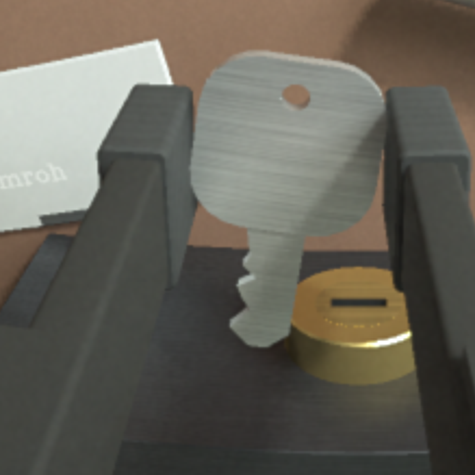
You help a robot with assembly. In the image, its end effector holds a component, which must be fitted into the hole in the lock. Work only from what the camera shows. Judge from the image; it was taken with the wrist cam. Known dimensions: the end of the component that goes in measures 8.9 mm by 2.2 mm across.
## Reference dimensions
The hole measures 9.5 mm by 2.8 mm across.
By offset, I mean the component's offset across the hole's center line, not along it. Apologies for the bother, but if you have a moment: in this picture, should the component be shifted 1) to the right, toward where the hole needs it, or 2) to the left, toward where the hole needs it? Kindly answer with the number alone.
1
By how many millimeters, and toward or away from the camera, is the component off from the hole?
17 mm toward the camera.
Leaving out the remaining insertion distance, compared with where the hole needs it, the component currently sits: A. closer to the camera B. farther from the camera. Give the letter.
A
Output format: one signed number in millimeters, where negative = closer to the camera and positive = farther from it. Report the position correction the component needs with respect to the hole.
17
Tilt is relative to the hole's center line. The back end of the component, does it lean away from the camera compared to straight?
Yes
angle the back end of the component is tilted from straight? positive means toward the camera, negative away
-4°
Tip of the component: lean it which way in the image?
Right
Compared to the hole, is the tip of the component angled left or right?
Left.
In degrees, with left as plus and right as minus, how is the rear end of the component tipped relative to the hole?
-8°
